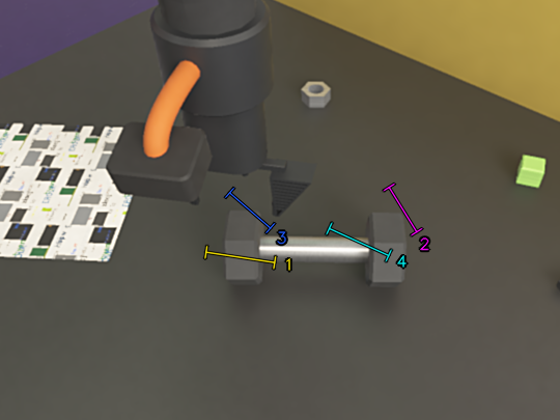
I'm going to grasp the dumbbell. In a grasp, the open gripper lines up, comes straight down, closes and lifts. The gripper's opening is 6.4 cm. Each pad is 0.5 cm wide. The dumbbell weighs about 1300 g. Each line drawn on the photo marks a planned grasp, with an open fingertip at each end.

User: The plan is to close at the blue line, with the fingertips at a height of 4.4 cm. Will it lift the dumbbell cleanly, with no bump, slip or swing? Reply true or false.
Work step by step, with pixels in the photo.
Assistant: Open fingertips: [229, 192] and [270, 228]
Way in: clear.
The fingers overlap it by 1.0 cm from their tips.
They only catch its edge, so the first finger pushes it aside.
Answer: false
